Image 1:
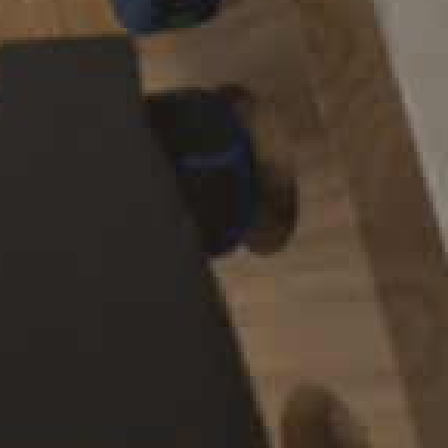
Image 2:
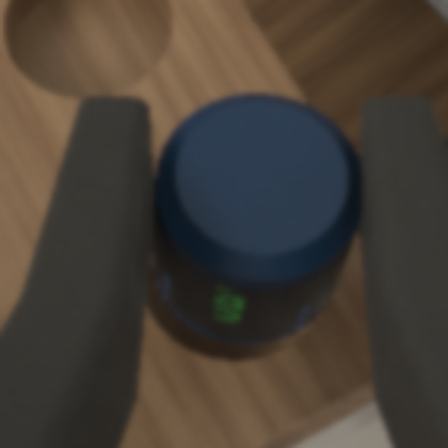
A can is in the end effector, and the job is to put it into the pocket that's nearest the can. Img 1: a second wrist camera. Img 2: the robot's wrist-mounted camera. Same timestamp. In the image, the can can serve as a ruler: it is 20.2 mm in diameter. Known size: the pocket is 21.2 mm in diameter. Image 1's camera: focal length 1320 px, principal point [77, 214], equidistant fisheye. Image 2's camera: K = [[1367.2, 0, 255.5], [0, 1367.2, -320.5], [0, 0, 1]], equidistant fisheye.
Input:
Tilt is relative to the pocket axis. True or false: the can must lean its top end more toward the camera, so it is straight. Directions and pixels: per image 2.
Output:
True
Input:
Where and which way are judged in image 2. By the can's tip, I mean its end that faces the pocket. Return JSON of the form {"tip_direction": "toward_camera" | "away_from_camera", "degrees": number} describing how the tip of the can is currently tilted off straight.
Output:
{"tip_direction": "toward_camera", "degrees": 2}
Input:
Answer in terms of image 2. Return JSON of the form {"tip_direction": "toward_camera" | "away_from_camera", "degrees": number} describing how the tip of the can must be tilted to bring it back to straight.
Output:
{"tip_direction": "away_from_camera", "degrees": 2}
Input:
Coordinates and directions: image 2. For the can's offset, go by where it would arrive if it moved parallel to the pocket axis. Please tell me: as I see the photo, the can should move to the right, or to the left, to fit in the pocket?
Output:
To the left
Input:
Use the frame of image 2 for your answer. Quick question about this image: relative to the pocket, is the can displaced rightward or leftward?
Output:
It's displaced rightward.
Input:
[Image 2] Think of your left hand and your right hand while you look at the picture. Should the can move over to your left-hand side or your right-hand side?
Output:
It should move over to the left-hand side.
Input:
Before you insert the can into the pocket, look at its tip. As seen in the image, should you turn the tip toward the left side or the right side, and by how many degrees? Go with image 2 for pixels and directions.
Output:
The right side, 4 degrees
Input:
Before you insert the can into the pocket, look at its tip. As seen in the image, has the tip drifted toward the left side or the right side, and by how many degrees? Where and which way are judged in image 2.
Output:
The left side, 4 degrees
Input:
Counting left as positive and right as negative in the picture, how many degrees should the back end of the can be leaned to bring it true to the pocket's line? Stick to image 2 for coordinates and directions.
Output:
4°
